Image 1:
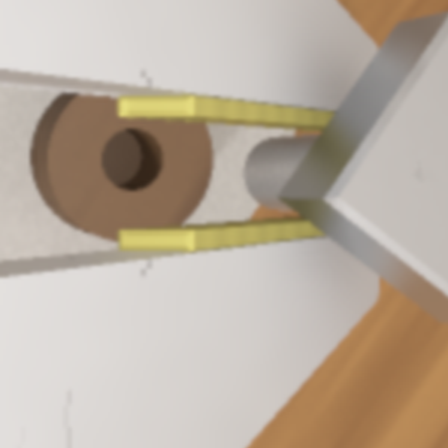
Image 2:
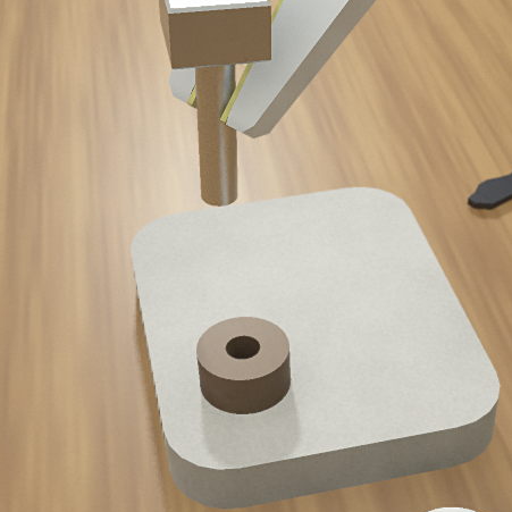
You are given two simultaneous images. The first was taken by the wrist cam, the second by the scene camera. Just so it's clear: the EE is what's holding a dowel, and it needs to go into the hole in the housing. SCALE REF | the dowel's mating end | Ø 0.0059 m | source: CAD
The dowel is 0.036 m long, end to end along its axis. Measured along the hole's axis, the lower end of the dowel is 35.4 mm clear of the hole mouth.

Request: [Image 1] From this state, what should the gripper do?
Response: Swing the dowel's rear end 2.6 degrees toward the bottom of the picture, pivoting on its tip. Move the dowel 1 mm toward the bottom of the picture and 3 mm to the near side. Then push it straight in.
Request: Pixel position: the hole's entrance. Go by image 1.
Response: (132, 159)
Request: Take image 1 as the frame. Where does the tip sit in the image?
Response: (278, 173)
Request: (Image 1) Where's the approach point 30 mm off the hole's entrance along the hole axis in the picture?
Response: (223, 173)
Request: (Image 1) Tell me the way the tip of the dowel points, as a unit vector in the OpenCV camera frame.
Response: [-0.44, 0.00, 0.90]
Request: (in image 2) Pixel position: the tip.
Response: (219, 195)
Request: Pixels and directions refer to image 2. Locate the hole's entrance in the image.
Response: (242, 347)
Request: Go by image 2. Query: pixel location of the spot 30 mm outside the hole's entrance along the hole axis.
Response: (232, 213)
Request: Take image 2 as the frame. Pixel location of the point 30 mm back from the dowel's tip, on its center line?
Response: (213, 23)
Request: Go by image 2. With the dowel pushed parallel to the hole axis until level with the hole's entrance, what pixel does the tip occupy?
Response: (233, 356)
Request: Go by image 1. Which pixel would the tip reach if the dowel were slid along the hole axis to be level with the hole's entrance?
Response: (160, 156)
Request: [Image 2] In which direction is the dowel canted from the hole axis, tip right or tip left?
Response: left
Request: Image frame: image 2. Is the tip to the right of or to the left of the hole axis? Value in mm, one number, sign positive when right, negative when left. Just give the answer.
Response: -2
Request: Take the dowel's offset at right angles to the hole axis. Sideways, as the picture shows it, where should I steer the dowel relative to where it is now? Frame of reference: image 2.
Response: Further right
